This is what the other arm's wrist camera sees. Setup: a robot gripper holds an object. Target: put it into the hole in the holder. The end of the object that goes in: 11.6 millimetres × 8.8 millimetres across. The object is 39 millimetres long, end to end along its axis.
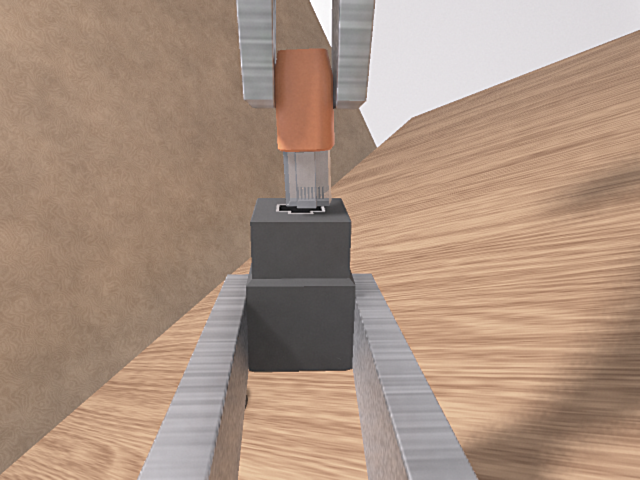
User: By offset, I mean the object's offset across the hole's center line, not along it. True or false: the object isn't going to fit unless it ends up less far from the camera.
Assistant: False
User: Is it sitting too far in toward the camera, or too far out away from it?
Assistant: Too far in toward the camera
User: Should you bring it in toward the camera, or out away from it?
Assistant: Out away from it
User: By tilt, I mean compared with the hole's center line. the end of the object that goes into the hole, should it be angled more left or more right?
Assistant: left
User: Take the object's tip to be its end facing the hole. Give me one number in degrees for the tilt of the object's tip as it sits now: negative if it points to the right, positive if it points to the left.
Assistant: -2.8°
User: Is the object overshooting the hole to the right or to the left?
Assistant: right
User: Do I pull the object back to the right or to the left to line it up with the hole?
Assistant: left
